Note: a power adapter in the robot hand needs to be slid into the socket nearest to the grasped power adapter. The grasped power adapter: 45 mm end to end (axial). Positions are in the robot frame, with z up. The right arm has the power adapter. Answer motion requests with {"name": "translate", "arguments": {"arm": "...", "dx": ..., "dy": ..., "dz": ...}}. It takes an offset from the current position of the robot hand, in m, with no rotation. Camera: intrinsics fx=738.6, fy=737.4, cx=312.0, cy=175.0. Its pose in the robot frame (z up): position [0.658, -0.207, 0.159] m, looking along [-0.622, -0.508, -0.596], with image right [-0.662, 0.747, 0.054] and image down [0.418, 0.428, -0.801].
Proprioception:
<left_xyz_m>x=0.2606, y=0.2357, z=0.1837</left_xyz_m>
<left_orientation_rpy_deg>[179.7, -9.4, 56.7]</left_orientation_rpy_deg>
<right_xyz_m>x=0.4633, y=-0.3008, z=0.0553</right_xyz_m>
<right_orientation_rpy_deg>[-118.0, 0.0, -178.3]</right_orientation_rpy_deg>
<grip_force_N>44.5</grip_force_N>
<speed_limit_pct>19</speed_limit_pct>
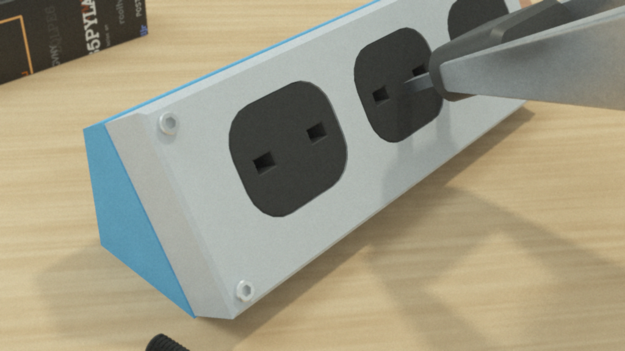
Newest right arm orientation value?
[-118.0, 0.0, -178.3]
